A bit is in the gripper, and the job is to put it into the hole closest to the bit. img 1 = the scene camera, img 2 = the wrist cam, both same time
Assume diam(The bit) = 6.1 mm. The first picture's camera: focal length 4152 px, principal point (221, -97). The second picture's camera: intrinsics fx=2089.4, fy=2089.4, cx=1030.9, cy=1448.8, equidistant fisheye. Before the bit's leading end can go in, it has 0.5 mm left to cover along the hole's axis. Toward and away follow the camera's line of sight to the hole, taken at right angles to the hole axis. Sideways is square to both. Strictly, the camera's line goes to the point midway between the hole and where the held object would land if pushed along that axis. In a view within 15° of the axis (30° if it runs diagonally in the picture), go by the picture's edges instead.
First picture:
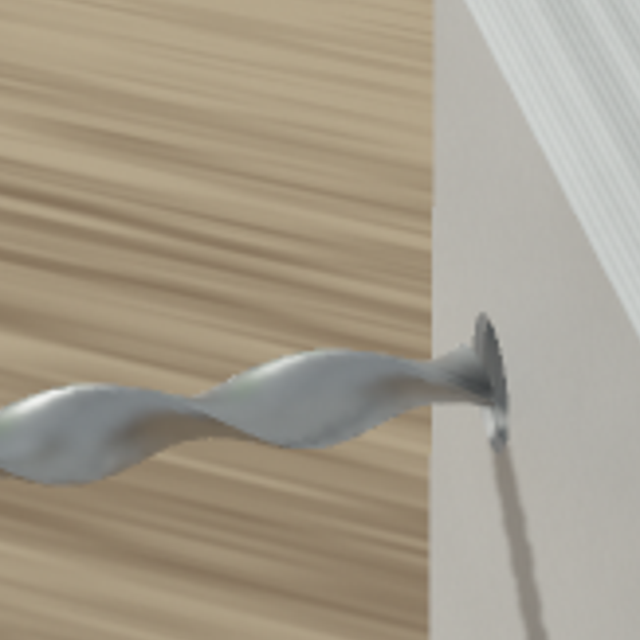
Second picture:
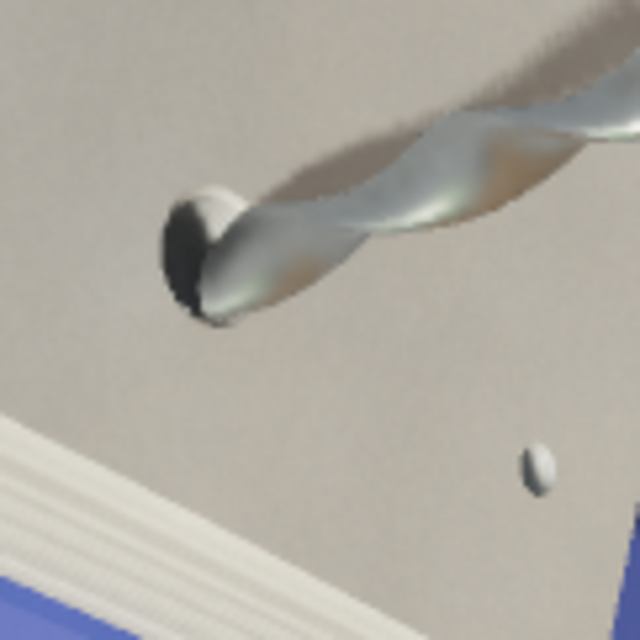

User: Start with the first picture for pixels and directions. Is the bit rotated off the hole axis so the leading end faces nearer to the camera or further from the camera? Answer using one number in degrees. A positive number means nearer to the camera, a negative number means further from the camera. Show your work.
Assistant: If it were straight, the bit would be seen about 78° from end-on
It's seen about 71° from end-on
Its back end leans 78 - 71 = 7° nearer to the camera, so its leading end points further from the camera
So: -7
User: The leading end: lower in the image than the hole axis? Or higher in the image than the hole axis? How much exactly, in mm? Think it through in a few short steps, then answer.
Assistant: Leading end at (477, 375), hole at (491, 383)
Gap along the axis ≈ 0.5 mm
Pushed straight in, it lands at (485, 374)
Its miss has a component of 9.6 px toward the top of the picture
Scale that way ≈ 16.07 px/mm
Offset = 9.6 / 16.07 = 0.6 mm
So: 0.6 mm higher
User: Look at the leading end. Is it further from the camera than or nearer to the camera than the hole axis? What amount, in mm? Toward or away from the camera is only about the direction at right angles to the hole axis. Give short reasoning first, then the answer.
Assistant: The first picture: leading end at (477, 375), hole at (491, 383)
The second picture: leading end at (218, 277), hole at (216, 256)
Let g be the gap along the axis, d the offset away from the first picture's camera, and s the offset downward in the first picture
s ≈ -0.6 mm
In the first picture it looks 0.8 mm out along the axis: 0.98 g + 0.21 d = 0.8
In the second picture it looks 1.3 mm across the axis (down is positive): 0.99 d + 0.1 s = 1.3
Solving: g = 0.5 mm, d = 1.4 mm
So: 1.4 mm further
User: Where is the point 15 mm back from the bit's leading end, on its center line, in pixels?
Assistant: (249, 409)
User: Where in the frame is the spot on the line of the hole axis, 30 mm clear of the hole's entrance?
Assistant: (13, 442)
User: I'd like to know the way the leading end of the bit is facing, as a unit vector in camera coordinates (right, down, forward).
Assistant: [0.95, -0.11, 0.29]
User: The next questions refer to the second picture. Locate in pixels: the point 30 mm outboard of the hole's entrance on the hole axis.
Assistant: (628, 145)
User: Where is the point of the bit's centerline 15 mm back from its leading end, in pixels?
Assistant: (406, 190)
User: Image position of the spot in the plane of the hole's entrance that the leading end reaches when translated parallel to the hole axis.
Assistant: (213, 279)
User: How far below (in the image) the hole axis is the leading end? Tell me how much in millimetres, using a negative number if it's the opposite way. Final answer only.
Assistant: 1.3
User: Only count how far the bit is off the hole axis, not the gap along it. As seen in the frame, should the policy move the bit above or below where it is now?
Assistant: Above
